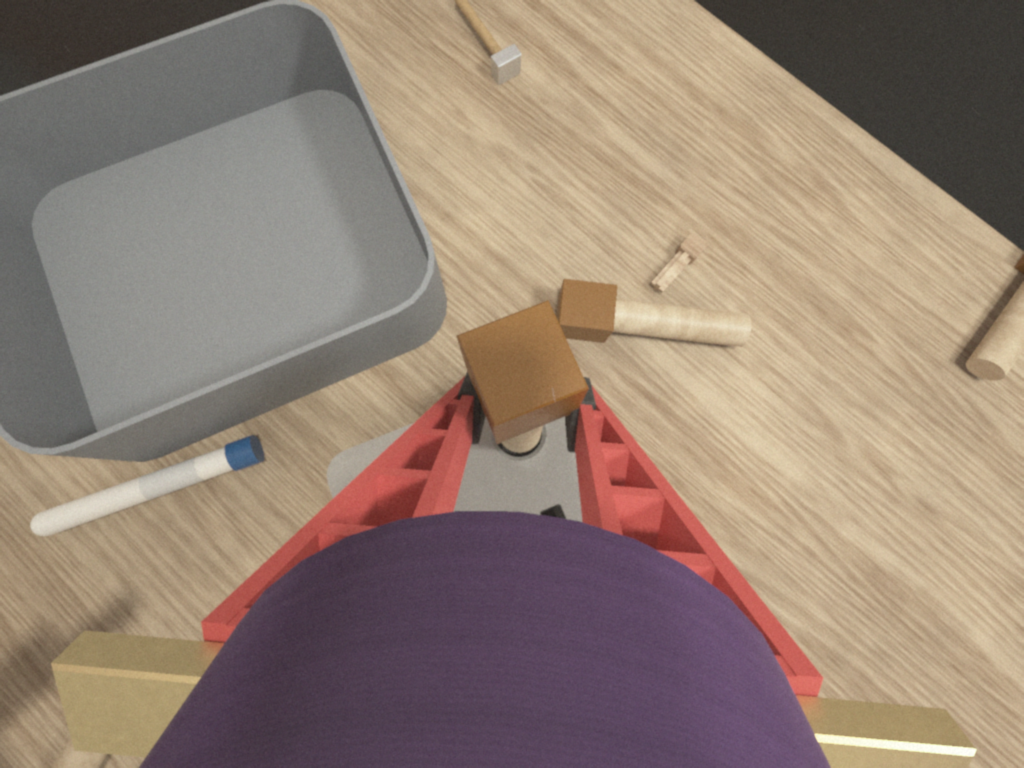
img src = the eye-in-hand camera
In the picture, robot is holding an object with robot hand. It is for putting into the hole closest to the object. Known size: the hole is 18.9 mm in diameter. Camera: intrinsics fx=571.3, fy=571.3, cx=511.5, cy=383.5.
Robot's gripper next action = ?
It's lined up and straight, so guide it straight in.
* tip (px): [519, 431]
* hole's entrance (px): [518, 432]
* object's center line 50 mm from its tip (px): [520, 403]
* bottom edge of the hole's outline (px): [518, 456]
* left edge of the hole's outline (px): [494, 432]
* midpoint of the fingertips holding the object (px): [527, 396]
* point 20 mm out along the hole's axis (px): [518, 423]
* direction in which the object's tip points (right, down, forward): [0.01, 0.25, 0.97]
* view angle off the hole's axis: 9.6°
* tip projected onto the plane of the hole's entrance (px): [519, 432]
